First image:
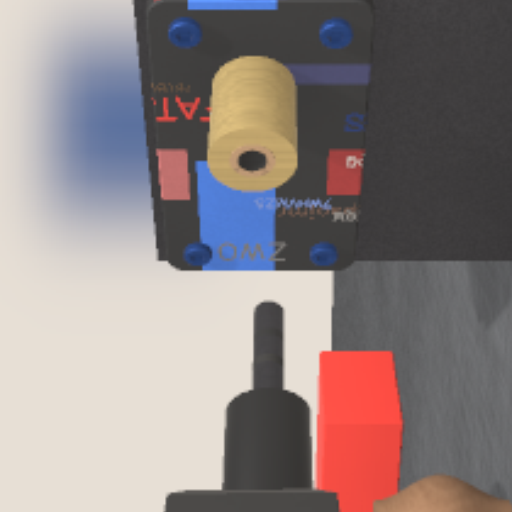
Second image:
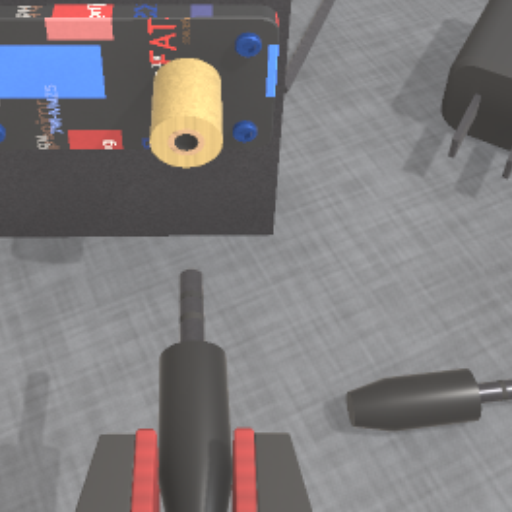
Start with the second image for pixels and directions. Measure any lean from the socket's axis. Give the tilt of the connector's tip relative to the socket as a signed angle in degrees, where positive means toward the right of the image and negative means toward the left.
-2°
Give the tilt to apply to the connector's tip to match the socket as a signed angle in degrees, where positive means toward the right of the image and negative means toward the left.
+2°
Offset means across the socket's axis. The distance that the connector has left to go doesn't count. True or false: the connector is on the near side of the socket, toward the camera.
False
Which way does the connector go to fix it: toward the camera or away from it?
Toward the camera, 2.3 mm.
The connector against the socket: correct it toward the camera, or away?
toward the camera
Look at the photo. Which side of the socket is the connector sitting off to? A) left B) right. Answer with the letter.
B
